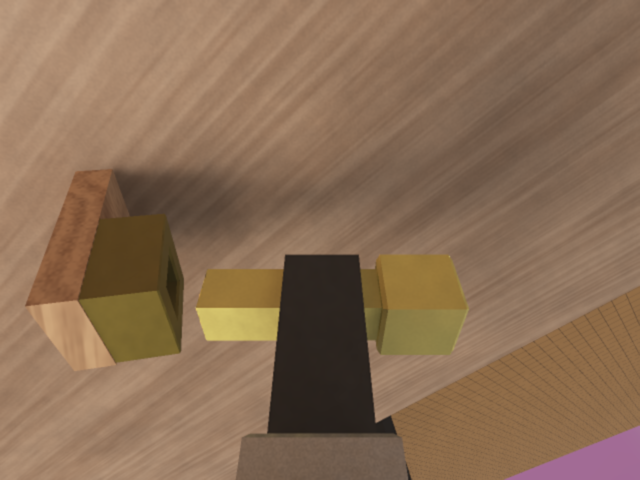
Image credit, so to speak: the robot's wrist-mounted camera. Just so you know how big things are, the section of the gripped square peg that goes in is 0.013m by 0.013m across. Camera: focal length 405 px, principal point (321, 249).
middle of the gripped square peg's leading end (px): (206, 304)
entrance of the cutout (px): (173, 283)
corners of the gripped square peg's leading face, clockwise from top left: (206, 268), (215, 301), (205, 340), (195, 307)
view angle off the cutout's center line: 80.0 degrees
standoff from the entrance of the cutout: 8.6 mm
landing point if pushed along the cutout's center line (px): (171, 308)
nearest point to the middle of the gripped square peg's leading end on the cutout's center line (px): (206, 279)
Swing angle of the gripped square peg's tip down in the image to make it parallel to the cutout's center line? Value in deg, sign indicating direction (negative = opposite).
6.9
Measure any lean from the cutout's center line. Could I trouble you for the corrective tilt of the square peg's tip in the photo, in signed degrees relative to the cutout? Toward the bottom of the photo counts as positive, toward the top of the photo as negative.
+6.9°
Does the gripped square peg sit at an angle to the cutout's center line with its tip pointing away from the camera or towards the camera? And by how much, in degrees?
10.0 degrees away
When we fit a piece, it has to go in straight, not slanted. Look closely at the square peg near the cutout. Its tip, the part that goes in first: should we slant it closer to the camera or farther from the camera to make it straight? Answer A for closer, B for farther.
A
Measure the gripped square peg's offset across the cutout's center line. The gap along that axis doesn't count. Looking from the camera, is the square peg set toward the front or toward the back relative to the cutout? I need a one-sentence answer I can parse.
It is set toward the front.
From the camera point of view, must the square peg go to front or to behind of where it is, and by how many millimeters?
To behind, 6.0 mm
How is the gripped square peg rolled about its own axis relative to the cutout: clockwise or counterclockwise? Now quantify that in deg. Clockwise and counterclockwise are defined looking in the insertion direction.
3.3 degrees clockwise
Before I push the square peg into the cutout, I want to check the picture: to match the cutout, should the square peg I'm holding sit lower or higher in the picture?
higher
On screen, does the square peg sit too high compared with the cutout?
No
